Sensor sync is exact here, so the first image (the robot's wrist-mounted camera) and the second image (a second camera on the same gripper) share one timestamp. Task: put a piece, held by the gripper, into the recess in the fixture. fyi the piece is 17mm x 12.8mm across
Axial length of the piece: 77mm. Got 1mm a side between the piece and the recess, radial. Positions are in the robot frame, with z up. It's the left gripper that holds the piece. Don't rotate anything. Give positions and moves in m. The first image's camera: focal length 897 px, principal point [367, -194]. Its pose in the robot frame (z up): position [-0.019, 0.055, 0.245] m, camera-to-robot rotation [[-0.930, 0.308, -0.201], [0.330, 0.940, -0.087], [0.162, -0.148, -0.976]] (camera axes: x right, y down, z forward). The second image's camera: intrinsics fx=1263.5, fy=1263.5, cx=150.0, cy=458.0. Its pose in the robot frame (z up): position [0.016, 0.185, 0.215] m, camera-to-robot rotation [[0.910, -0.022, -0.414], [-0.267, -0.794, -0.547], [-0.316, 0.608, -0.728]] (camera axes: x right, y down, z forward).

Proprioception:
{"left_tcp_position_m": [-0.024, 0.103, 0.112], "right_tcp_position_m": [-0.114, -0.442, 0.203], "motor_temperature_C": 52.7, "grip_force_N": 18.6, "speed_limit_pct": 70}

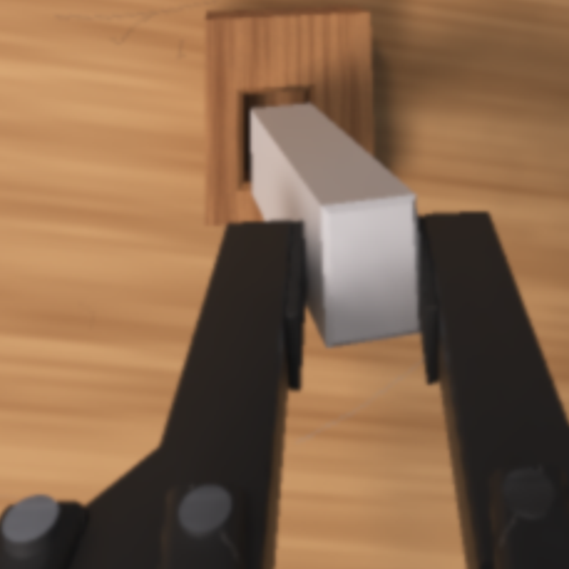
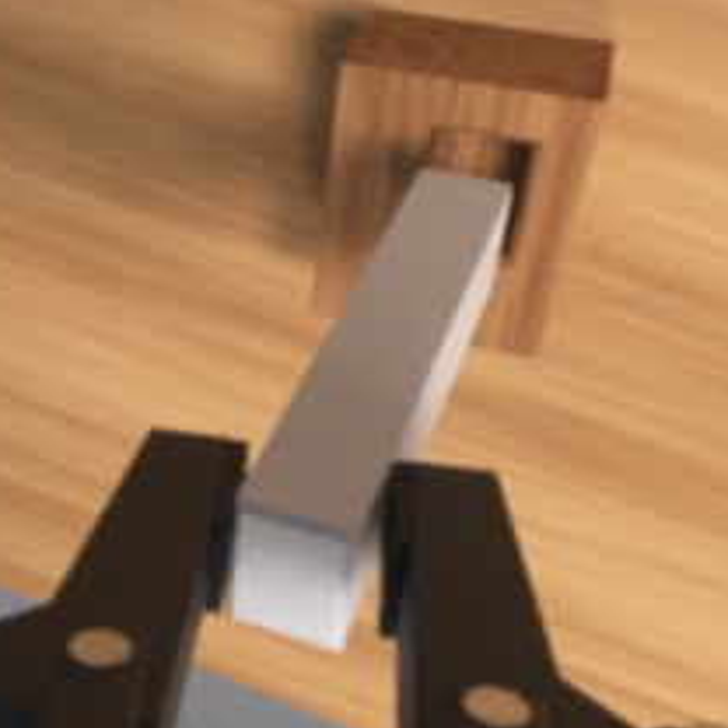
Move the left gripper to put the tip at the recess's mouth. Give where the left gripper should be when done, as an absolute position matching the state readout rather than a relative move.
[-0.024, 0.103, 0.102]
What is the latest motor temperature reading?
52.7 C
